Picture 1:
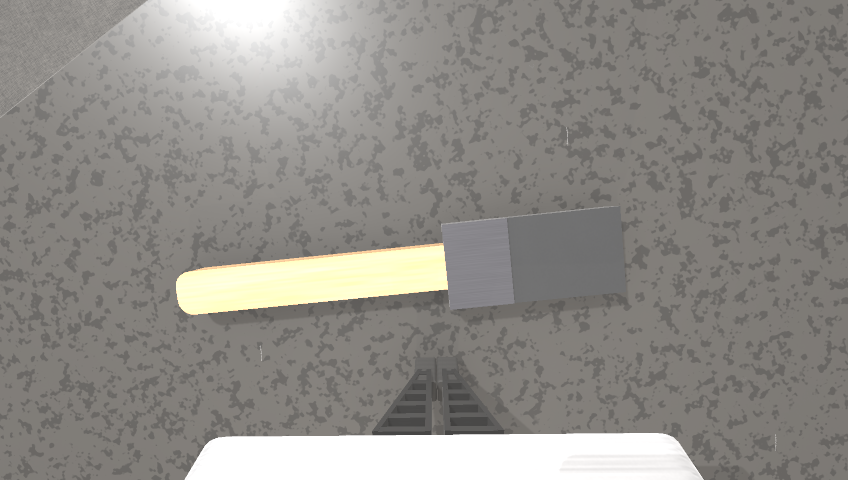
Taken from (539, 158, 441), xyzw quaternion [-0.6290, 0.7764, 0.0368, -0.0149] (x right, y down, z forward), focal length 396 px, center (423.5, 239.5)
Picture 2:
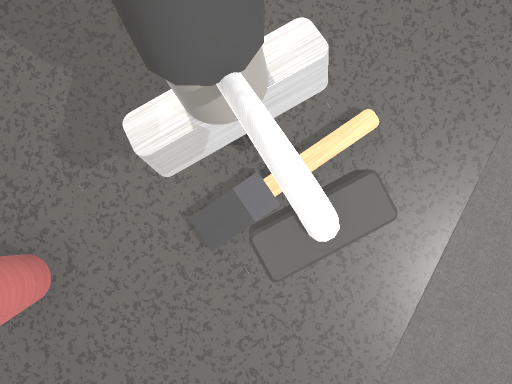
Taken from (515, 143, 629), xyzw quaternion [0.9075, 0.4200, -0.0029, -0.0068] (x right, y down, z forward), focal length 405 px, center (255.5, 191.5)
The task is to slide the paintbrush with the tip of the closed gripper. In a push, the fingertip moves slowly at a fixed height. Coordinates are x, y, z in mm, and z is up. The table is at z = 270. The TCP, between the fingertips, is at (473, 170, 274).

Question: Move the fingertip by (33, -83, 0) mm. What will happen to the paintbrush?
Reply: It slides, and turns counterclockwise by about 10° (seen from above).

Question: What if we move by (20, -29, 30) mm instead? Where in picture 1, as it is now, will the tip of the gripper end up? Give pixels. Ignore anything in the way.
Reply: (506, 329)

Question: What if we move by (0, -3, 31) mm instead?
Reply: (445, 399)
